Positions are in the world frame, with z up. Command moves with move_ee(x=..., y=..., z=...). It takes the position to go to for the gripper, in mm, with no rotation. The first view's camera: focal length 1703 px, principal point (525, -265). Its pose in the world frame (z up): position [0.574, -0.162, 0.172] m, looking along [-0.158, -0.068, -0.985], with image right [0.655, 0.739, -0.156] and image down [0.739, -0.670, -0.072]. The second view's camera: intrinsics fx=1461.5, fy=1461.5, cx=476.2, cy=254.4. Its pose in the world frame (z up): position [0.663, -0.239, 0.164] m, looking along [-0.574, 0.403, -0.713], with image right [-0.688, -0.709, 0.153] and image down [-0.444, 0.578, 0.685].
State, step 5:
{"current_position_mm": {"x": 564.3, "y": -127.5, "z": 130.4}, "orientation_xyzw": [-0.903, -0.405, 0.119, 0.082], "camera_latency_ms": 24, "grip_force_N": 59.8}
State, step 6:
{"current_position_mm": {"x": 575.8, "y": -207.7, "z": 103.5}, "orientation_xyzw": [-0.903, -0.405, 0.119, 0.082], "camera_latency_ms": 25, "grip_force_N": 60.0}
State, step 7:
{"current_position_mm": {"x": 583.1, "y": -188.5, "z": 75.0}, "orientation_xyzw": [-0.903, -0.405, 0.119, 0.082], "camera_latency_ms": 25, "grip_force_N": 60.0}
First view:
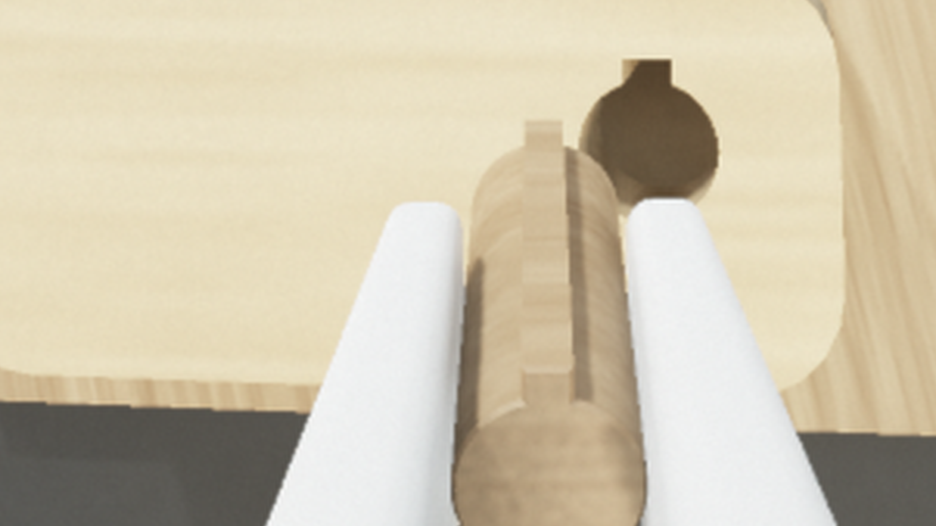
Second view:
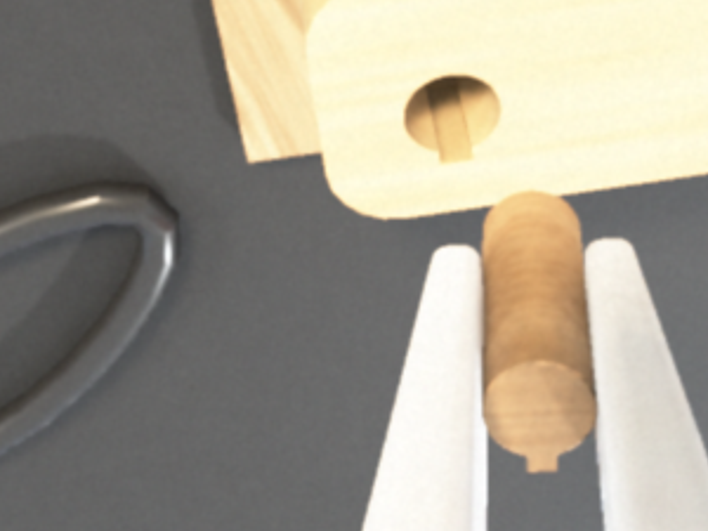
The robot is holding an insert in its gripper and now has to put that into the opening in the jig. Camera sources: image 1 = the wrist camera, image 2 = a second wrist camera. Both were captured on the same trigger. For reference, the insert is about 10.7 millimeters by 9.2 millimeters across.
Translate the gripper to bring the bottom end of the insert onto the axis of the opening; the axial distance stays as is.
move_ee(x=585.9, y=-184.5, z=75.0)
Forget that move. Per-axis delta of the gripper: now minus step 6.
{"x": 7.3, "y": 19.2, "z": -28.5}
